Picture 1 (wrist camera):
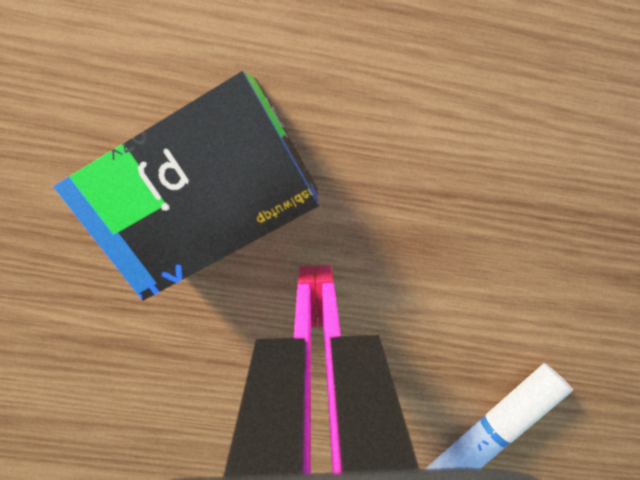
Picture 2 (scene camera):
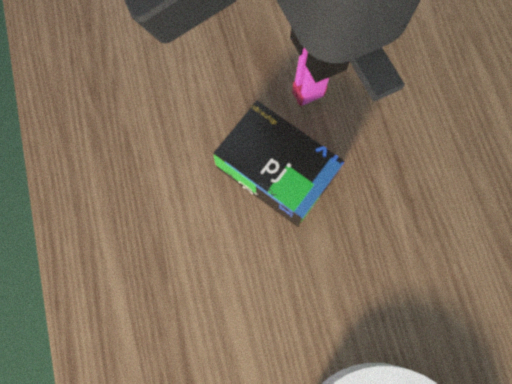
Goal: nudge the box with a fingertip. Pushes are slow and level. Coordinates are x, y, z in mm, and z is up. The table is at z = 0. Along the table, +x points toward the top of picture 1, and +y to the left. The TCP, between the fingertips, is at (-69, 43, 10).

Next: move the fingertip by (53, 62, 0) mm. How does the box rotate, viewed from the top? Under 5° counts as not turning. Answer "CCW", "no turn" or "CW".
CW

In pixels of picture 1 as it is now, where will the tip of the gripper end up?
(157, 167)

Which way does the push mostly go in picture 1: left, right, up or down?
left

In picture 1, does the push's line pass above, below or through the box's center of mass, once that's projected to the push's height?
Below it
